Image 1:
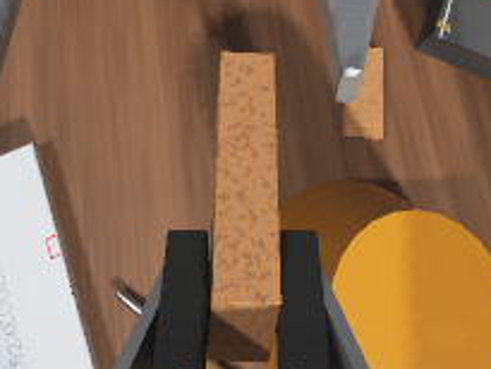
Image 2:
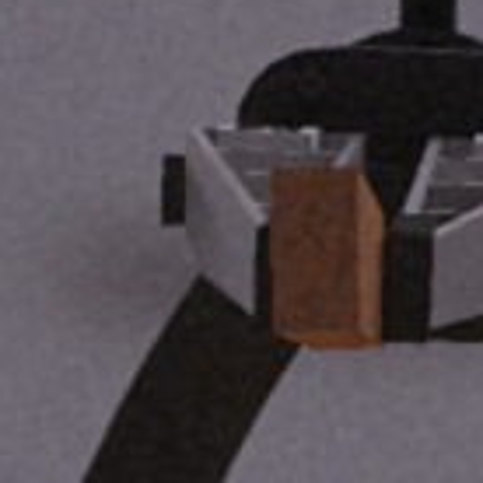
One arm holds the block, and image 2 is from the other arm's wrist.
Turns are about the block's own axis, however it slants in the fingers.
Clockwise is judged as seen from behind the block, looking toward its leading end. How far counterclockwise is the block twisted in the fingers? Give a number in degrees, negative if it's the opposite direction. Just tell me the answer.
-4.1
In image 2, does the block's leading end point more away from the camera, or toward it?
Toward
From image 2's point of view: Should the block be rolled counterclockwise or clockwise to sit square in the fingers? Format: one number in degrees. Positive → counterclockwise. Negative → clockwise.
-4.1
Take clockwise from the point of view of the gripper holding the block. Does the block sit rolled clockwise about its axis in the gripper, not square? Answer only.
Yes
